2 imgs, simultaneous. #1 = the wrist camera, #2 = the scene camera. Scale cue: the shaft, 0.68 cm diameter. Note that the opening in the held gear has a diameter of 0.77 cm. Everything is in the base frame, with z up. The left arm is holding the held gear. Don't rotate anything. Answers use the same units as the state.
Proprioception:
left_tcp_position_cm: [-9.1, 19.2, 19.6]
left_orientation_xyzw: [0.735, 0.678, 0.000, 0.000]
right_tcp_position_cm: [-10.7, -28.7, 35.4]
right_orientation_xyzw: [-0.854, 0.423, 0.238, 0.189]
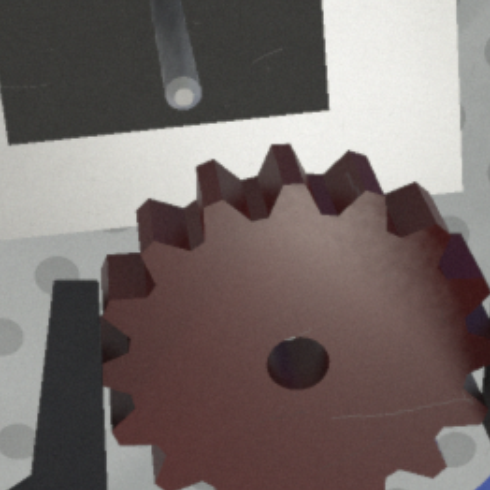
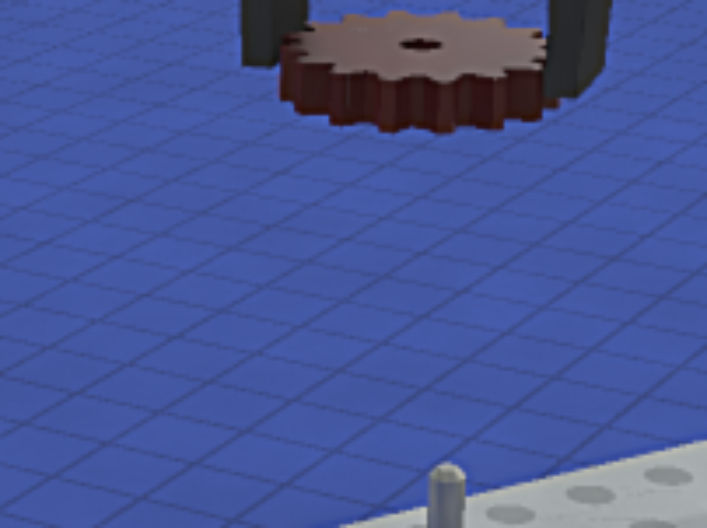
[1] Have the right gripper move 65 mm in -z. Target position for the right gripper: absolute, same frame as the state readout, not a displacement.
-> [-10.7, -28.7, 28.9]

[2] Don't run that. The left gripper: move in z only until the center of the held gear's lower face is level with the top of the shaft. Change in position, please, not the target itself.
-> [0.0, 0.0, -7.2]
